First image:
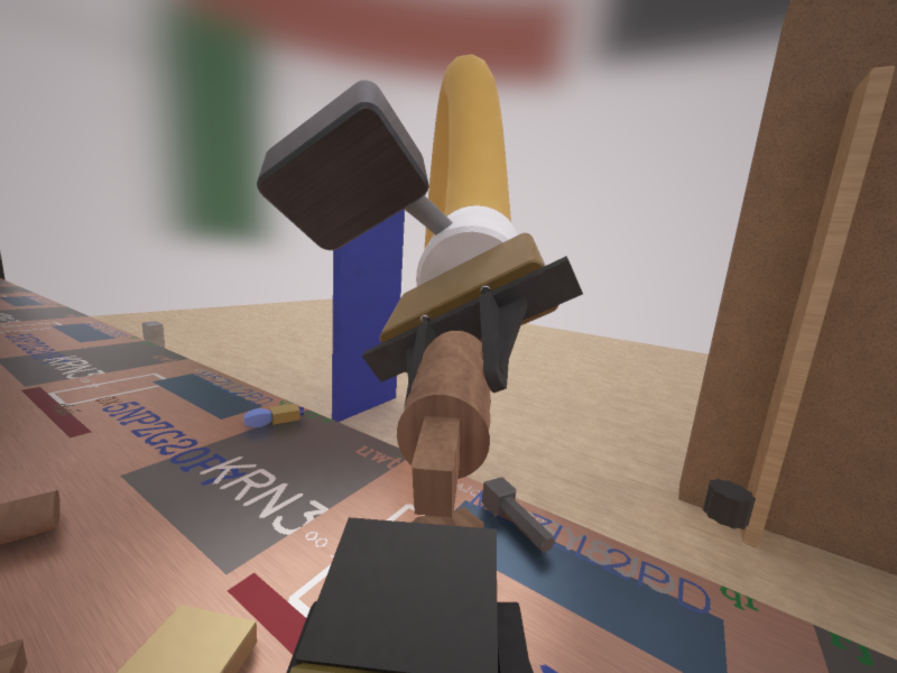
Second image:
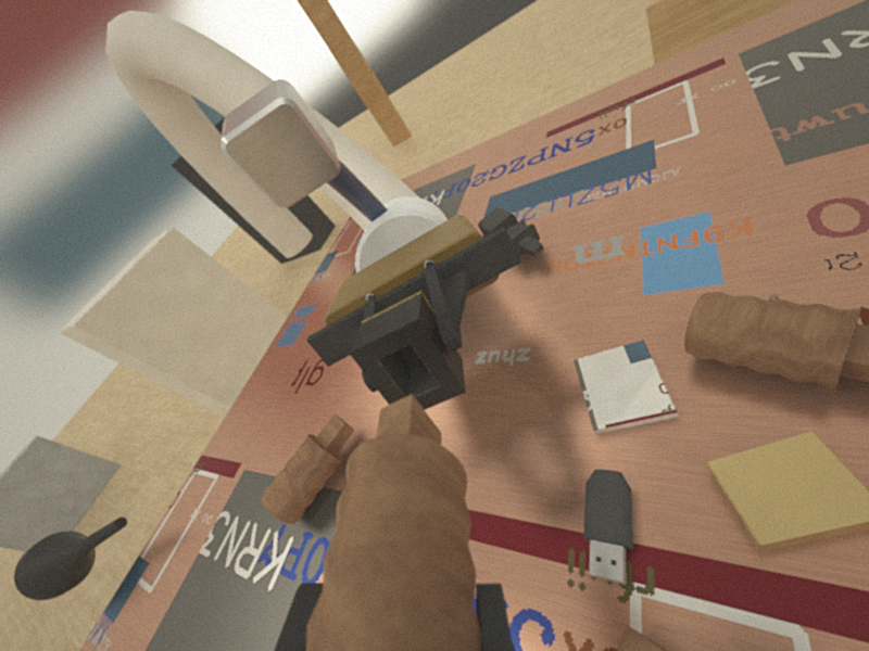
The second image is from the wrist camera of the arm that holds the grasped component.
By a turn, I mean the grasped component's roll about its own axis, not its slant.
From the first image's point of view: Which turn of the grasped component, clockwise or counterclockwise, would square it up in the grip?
Counterclockwise
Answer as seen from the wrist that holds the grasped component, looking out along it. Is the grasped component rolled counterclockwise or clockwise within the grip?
Counterclockwise
